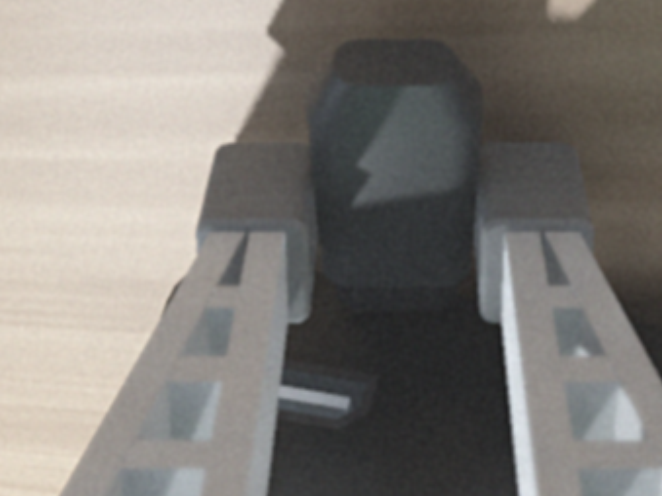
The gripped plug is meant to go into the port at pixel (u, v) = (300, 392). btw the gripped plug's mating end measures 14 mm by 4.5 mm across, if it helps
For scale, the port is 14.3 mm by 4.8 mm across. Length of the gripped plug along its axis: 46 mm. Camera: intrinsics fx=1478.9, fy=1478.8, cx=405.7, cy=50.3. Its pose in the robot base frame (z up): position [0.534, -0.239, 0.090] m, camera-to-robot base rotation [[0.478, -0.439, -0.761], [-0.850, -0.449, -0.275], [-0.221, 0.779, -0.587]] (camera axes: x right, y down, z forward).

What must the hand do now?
Tilt the gripped plug's tail end 4° left and 2° away from the camera, pivoting on its tip. Roll it 13° clockwise, as seen from its tail end. Shift the gripped plug 13.5 mm left and 8.0 mm toward the camera. Then guide it straight in.

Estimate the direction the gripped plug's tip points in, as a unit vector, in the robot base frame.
[-0.87, -0.49, 0.00]

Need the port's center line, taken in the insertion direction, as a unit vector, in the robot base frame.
[-0.83, -0.57, 0.00]

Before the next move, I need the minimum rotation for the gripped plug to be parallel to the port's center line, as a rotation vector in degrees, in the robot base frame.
[0, 0, 5]

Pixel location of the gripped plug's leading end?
[396, 294]

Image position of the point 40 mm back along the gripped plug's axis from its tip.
[394, 98]

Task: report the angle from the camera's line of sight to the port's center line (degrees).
27°

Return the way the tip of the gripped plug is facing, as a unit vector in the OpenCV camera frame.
[0.00, 0.60, 0.80]

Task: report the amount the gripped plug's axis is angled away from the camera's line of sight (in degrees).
28°

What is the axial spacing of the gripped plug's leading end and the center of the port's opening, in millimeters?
1.7 mm

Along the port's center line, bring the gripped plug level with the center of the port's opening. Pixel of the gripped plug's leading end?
[398, 302]
